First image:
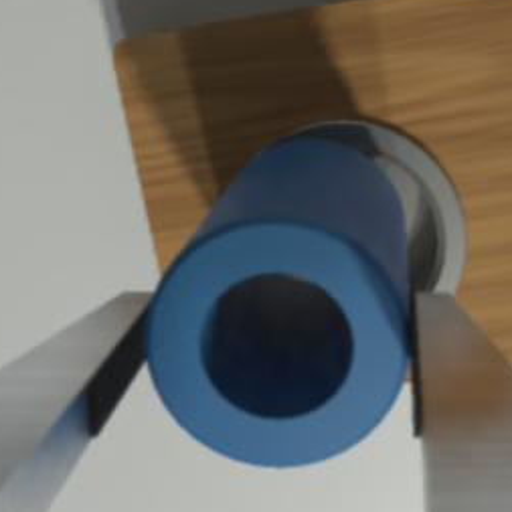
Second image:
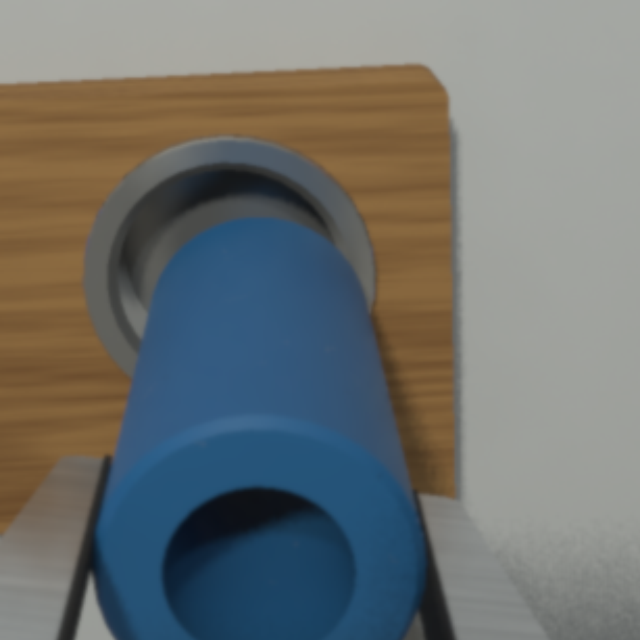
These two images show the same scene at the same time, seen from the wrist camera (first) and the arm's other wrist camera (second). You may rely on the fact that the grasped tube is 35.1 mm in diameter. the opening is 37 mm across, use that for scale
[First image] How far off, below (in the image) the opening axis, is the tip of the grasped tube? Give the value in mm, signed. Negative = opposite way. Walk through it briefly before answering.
Tip at (313, 230), opening at (343, 244)
Gap along the axis ≈ 6.2 mm
Pushed straight in, it lands at (315, 223)
Its miss has a component of 20.7 px up in the image
Scale that way ≈ 5.01 px/mm
Offset = 20.7 / 5.01 = 4.1 mm
Final answer: -4.1
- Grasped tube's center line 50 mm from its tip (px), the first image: (289, 306)
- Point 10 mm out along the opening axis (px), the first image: (341, 256)
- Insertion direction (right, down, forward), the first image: [-0.02, -0.22, 0.97]
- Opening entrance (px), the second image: (229, 280)
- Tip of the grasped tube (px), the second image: (258, 322)
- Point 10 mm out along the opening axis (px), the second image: (227, 303)
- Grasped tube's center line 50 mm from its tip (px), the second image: (258, 482)
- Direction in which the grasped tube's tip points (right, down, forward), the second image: [0.00, -0.22, 0.98]
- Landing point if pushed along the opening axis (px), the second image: (258, 308)
